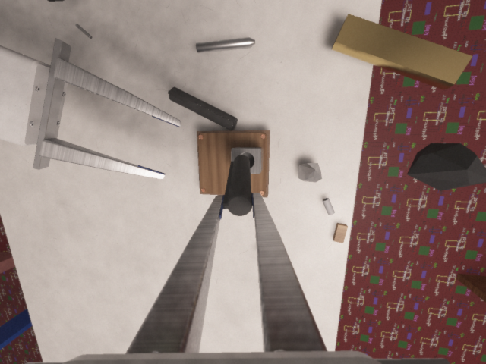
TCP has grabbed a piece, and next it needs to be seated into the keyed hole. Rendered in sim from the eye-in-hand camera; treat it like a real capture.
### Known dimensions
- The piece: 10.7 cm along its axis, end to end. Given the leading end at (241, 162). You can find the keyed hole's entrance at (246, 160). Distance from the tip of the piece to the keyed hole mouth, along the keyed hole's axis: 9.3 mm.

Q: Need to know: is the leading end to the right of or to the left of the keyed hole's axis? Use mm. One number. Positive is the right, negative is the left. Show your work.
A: Leading end at (241, 162), keyed hole at (246, 160)
Gap along the axis ≈ 9.3 mm
Pushed straight in, it lands at (243, 161)
Its miss has a component of 2.9 px to the left
Scale that way ≈ 0.75 px/mm
Offset = 2.9 / 0.75 = 3.9 mm
=> -3.9
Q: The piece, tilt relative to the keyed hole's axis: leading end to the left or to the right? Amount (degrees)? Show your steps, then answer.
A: Leading end at (241, 162)
50 mm back along its center line: (241, 177)
If it were straight, that would be at (232, 167)
The difference has a component of 7.7 px to the right
At about 0.93 px/mm, that's 7.7 / 0.93 = 8.3 mm
Its tail end leans asin(8.3 / 50) = 10° that way, so its leading end points to the left
=> 10° left
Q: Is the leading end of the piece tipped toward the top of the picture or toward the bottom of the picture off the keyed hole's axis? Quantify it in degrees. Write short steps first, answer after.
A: Leading end at (241, 162)
50 mm back along its center line: (241, 177)
If it were straight, that would be at (232, 167)
The difference has a component of 10.3 px toward the bottom of the picture
At about 0.94 px/mm, that's 10.3 / 0.94 = 11.0 mm
Its tail end leans asin(11.0 / 50) = 13° that way, so its leading end points toward the top of the picture
=> 13° up
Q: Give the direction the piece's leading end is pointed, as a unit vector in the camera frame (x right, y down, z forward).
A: [0.02, -0.44, 0.90]
